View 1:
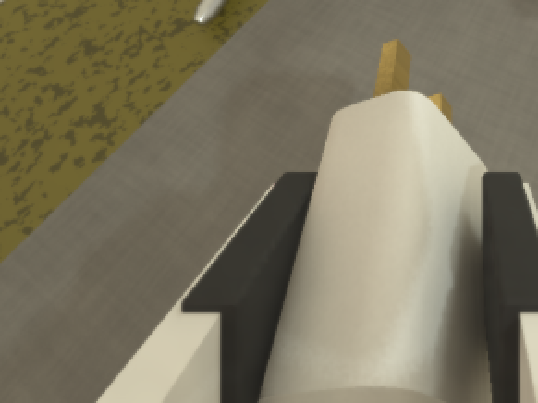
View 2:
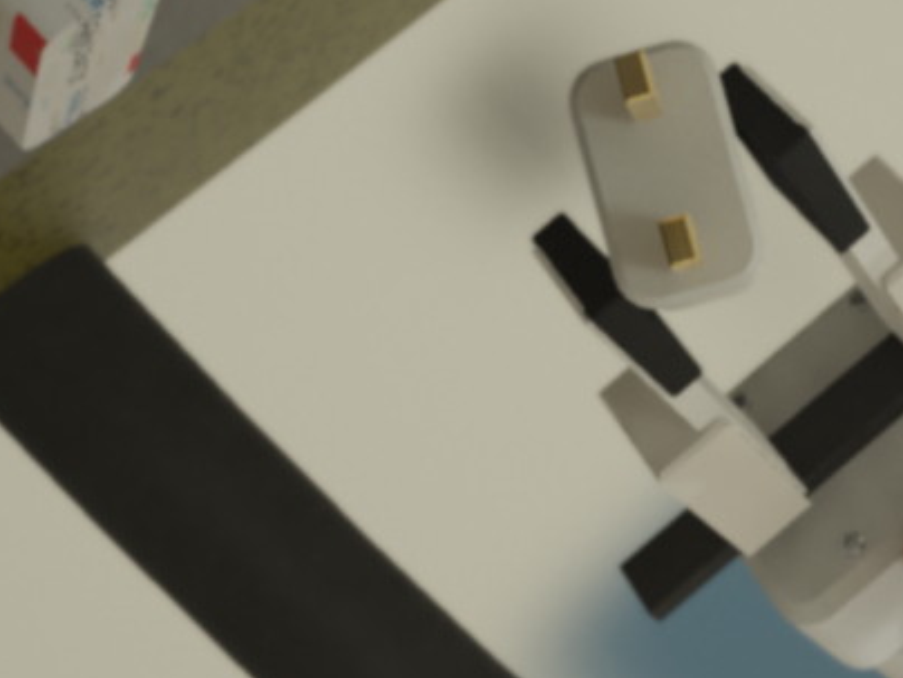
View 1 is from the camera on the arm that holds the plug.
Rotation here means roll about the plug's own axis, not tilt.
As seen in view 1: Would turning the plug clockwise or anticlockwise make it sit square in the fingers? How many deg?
25° clockwise
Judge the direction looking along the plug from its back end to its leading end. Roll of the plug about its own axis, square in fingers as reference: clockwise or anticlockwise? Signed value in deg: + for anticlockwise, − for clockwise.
+25
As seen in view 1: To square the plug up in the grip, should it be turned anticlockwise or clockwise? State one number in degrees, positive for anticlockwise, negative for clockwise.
-25
